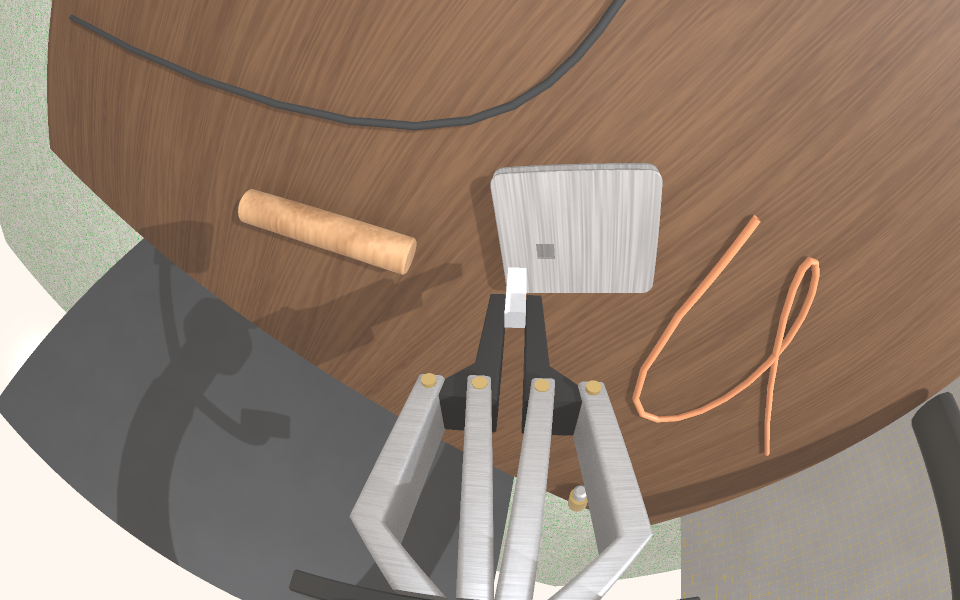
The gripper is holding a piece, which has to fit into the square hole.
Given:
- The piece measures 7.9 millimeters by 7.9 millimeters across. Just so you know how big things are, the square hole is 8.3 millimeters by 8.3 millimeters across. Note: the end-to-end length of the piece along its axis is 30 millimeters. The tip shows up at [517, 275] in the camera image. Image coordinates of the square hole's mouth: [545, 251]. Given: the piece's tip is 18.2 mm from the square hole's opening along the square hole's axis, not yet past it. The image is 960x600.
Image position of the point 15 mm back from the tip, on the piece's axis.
[516, 296]
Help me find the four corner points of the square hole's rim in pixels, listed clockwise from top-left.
[536, 244], [553, 243], [554, 258], [537, 258]
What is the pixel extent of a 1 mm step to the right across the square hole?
2.1
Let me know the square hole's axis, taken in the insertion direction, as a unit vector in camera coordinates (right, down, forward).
[0.20, -0.64, 0.74]
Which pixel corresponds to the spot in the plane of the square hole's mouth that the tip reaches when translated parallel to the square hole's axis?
[522, 252]
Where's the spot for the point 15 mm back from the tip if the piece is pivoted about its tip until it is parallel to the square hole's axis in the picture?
[512, 297]
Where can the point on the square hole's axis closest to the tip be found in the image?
[542, 274]
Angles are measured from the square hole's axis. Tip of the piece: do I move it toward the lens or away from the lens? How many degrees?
Toward the lens, 3°
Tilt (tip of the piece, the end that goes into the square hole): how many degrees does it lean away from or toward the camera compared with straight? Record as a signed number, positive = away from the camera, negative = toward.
3°
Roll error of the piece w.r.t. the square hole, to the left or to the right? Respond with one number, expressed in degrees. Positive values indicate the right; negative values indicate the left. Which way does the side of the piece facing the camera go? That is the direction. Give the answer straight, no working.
7
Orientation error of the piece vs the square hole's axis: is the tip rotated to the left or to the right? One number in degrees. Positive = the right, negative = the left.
-5
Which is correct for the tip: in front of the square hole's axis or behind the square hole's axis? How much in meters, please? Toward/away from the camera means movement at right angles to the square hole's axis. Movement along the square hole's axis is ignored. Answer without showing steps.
0.003 m behind
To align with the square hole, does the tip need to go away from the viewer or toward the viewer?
toward
